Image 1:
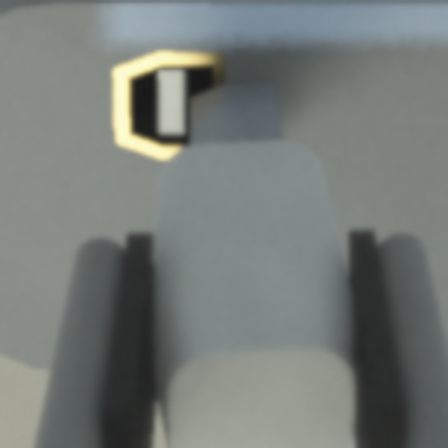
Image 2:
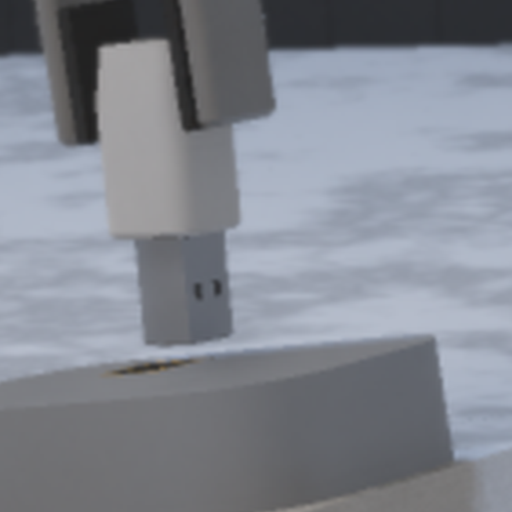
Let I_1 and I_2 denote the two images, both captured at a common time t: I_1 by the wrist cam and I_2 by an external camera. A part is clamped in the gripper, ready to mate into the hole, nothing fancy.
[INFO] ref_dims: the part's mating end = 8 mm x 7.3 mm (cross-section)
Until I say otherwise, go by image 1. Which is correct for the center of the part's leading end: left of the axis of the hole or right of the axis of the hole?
right
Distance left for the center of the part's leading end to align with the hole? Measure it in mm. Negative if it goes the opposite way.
5.5
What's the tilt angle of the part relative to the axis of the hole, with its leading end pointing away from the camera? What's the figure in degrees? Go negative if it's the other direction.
1
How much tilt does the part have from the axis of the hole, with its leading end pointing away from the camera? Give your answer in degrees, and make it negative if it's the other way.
1
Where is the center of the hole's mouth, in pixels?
x=170, y=106
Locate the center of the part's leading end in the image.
x=232, y=124
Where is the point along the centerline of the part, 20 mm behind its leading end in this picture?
x=247, y=275
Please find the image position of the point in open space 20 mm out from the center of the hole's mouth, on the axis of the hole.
x=153, y=253
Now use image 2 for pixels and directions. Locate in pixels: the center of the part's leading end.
x=186, y=341
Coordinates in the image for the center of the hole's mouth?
x=152, y=367
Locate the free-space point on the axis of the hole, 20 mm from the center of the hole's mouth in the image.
x=124, y=189
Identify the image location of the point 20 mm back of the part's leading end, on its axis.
x=168, y=160
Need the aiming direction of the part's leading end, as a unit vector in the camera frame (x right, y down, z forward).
[0.10, 0.99, 0.12]
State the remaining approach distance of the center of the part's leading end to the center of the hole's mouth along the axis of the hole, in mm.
2.5 mm
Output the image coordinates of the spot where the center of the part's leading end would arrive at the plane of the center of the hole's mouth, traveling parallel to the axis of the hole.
x=189, y=364
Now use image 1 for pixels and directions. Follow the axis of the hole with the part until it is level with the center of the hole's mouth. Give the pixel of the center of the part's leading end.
x=232, y=109
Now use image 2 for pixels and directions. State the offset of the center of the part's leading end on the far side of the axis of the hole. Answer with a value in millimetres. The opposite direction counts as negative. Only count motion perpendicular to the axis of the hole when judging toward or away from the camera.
-3.7
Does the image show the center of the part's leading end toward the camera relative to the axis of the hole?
yes
